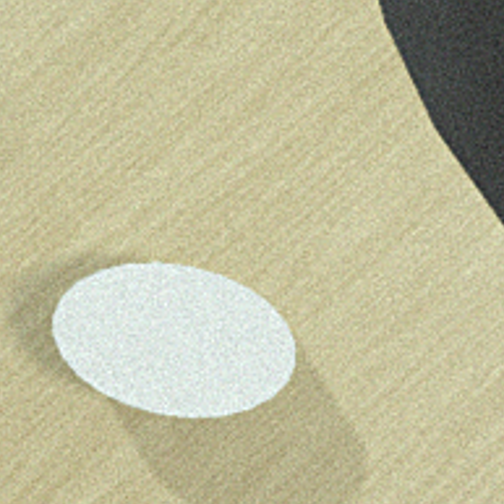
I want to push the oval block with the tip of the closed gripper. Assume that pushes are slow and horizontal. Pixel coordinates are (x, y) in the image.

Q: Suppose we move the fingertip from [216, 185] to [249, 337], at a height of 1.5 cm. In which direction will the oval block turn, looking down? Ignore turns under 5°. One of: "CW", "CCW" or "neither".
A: CW
